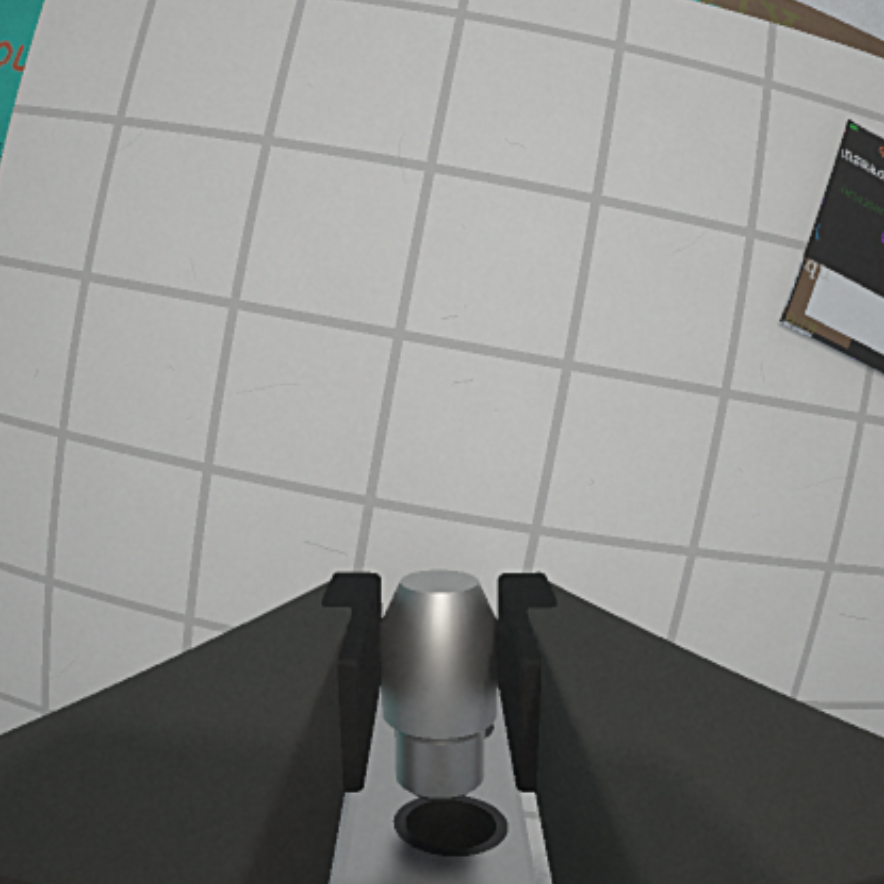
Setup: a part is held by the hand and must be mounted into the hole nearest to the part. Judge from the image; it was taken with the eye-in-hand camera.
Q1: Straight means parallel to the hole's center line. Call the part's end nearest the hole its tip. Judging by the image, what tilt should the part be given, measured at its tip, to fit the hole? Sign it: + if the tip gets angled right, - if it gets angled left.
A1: -3°
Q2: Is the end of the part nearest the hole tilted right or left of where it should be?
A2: right
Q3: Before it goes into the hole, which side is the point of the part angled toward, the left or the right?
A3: It's angled toward the right.
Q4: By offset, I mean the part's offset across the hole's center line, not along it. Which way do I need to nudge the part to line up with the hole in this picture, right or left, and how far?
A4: Right, 2 mm
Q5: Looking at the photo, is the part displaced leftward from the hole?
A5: Yes
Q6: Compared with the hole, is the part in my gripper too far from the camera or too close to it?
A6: It's too far from the camera.
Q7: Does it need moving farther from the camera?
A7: No.
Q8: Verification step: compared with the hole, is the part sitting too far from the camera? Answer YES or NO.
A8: YES
